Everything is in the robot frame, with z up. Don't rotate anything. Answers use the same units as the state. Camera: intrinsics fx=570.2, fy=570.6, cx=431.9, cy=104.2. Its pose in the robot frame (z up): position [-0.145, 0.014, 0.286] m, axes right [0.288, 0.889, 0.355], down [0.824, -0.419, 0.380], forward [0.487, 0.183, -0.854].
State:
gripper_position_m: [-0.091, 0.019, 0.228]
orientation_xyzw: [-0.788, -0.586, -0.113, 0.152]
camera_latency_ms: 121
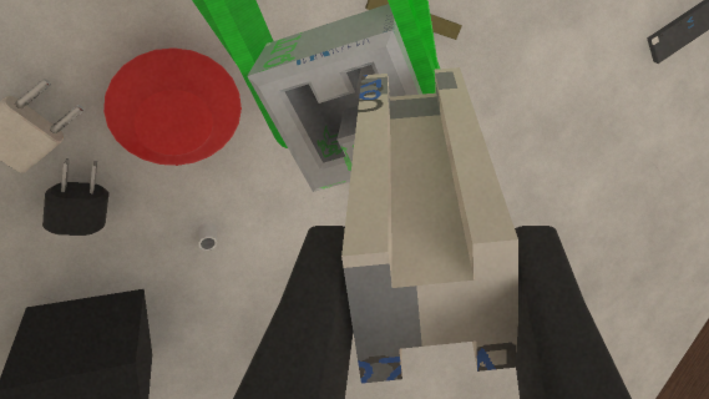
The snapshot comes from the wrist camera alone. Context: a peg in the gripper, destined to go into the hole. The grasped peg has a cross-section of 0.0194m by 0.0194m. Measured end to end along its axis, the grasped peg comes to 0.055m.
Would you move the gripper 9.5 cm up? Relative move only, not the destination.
[0.000, 0.000, 0.095]

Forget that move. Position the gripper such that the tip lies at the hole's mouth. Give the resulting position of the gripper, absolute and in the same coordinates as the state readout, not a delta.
[-0.091, 0.006, 0.216]
